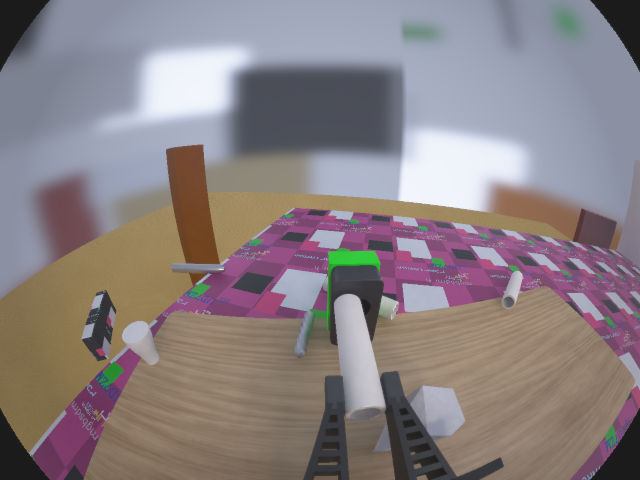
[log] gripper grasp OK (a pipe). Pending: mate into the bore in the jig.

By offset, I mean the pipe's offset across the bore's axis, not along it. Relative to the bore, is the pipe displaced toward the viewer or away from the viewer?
Toward the viewer
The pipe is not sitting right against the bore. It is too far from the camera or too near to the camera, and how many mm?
Too near to the camera, by 10 mm.
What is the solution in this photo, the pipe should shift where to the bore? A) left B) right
B
